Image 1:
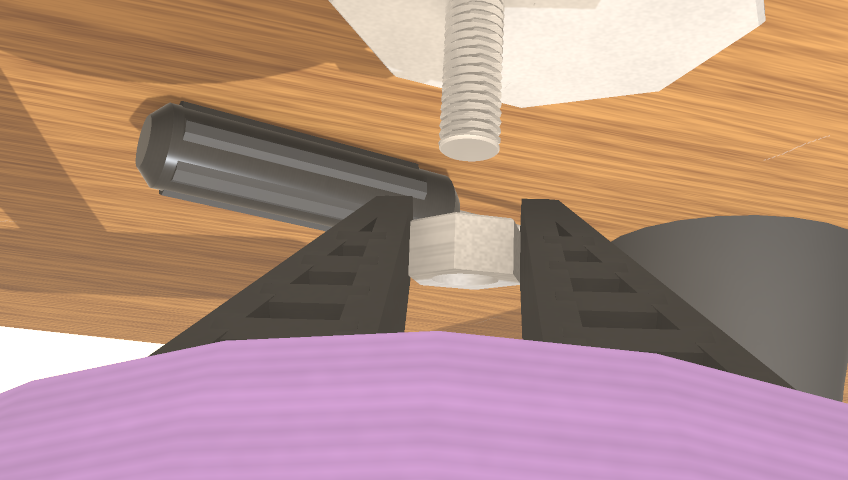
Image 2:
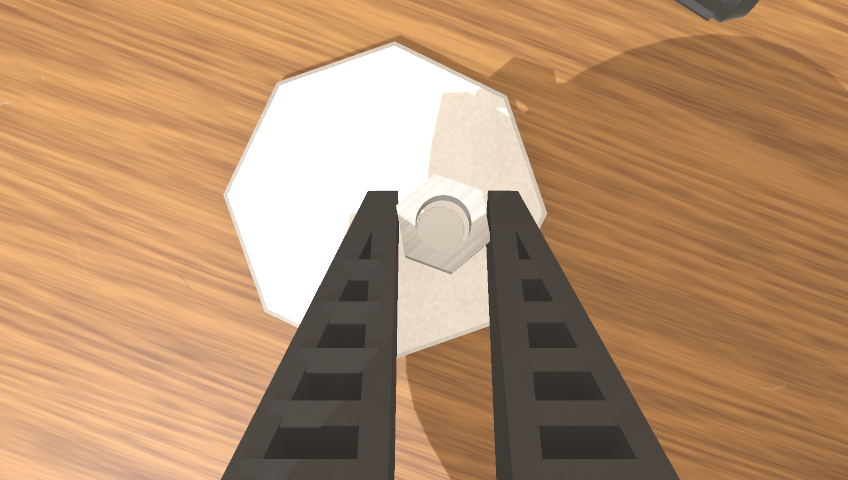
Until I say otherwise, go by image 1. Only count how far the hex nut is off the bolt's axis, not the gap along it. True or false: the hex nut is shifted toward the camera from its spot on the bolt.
False
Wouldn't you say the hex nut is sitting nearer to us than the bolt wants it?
No
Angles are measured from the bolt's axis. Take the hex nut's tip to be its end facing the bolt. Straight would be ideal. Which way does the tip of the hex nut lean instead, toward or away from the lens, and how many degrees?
Toward the lens, 6°
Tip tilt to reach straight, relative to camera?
6° away from the camera.
